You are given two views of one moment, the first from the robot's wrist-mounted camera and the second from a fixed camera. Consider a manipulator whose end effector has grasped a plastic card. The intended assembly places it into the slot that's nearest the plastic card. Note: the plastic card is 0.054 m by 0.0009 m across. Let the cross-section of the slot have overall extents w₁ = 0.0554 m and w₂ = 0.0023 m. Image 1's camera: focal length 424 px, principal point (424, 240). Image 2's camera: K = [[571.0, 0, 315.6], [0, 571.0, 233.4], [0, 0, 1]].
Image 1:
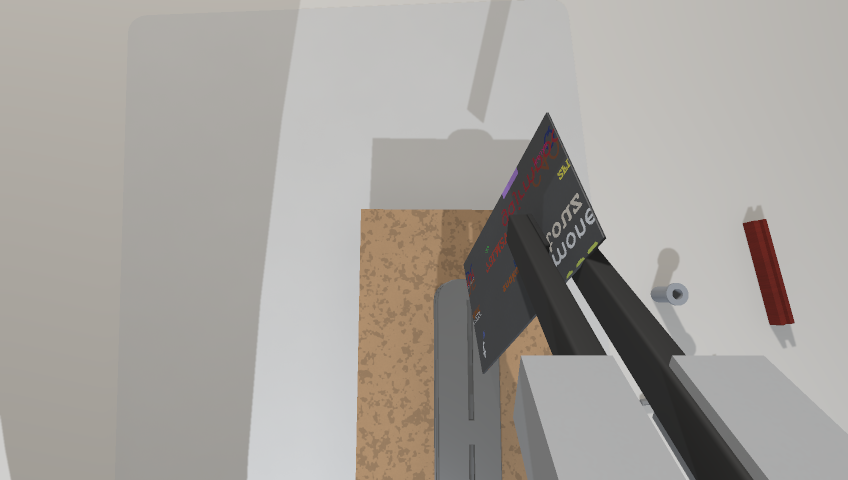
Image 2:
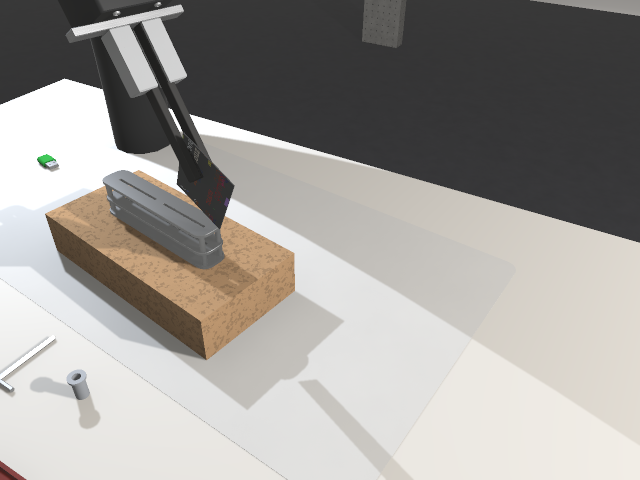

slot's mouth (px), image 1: (470, 359)
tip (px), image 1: (472, 314)
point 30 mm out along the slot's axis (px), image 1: (480, 369)
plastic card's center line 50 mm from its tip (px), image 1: (520, 243)
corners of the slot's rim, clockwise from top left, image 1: (467, 300), (472, 300), (473, 420), (468, 420)
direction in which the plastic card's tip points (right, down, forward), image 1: [-0.25, 0.63, 0.74]
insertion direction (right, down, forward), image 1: [-0.03, 0.14, 0.99]
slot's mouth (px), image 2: (183, 214)
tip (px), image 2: (198, 206)
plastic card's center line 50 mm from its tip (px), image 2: (204, 180)
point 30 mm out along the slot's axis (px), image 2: (178, 186)
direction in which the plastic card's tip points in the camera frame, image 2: [-0.27, 0.35, 0.90]
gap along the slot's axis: 17.8 mm
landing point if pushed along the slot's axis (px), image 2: (200, 223)
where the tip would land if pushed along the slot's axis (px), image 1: (467, 312)
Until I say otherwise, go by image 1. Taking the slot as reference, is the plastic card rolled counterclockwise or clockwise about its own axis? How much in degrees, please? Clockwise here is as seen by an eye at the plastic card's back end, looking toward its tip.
0 degrees
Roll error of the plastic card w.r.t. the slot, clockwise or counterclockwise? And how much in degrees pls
0 degrees
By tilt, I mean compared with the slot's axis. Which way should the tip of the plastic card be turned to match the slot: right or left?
Right
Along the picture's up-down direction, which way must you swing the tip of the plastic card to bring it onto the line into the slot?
Upward
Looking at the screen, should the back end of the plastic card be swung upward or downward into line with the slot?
downward
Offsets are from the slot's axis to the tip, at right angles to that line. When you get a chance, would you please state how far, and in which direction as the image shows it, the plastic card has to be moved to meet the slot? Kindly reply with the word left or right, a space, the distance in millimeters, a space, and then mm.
right 1.1 mm
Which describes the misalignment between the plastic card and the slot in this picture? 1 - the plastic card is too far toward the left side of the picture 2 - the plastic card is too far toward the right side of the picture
1
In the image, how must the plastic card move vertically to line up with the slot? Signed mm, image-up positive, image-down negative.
-21.6 mm
